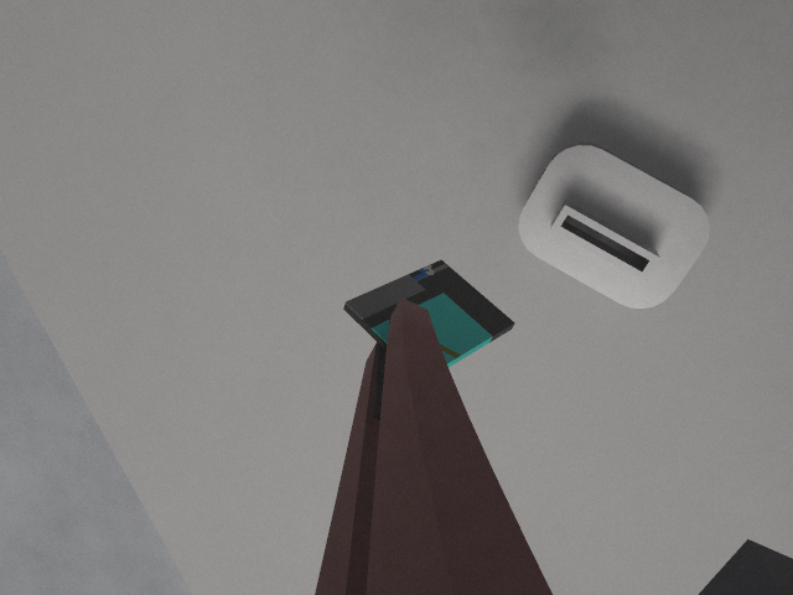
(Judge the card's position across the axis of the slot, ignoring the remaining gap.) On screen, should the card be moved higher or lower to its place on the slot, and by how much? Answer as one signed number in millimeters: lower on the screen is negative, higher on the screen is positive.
+5 mm
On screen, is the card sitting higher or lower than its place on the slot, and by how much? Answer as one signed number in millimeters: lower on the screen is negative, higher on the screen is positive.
-5 mm
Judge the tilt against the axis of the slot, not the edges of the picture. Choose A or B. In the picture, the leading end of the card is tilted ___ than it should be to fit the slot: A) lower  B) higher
B
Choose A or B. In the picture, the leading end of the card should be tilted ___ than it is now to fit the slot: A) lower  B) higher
A
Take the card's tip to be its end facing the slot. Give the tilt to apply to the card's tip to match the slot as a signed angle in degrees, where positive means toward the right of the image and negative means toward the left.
-30°
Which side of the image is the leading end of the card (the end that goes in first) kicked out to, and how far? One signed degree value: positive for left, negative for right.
-30°
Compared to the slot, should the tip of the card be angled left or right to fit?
Left.
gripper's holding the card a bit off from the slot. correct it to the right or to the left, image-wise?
to the right
